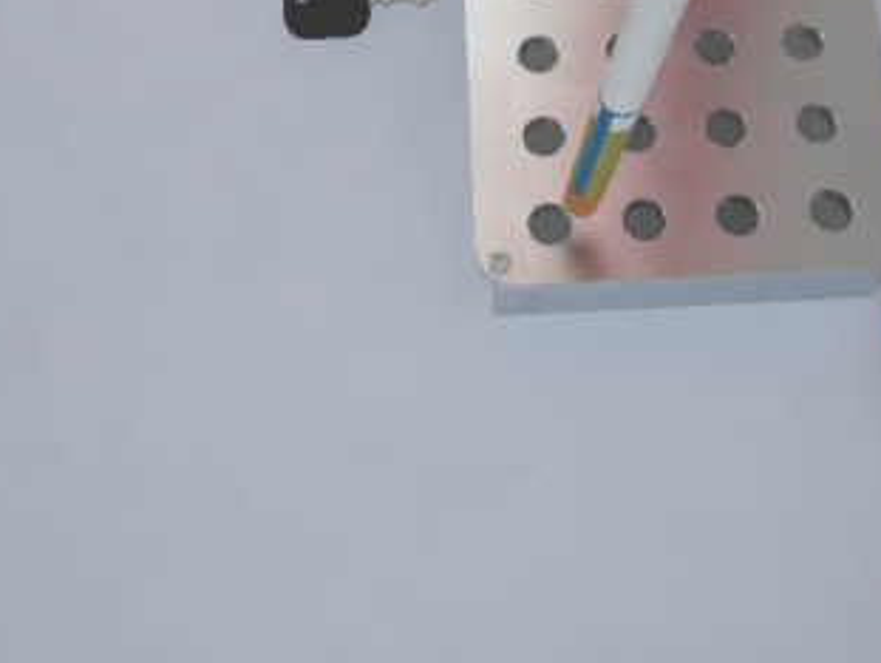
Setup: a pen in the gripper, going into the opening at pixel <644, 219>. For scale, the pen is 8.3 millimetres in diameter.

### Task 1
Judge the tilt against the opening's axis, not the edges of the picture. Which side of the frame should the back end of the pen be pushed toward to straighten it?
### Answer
Left
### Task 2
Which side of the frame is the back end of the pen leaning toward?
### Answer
Right
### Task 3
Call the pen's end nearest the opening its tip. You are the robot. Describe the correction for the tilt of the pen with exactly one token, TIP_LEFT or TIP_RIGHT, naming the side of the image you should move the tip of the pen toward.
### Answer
TIP_RIGHT
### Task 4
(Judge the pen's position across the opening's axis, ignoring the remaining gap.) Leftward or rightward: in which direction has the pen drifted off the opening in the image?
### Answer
Leftward
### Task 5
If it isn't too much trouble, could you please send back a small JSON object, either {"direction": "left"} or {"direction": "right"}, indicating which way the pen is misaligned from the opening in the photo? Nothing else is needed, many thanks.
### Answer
{"direction": "left"}
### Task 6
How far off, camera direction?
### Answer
5.2 mm too close to the camera.
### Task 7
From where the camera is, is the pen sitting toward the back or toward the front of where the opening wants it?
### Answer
front
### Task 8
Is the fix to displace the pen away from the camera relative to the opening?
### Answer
Yes
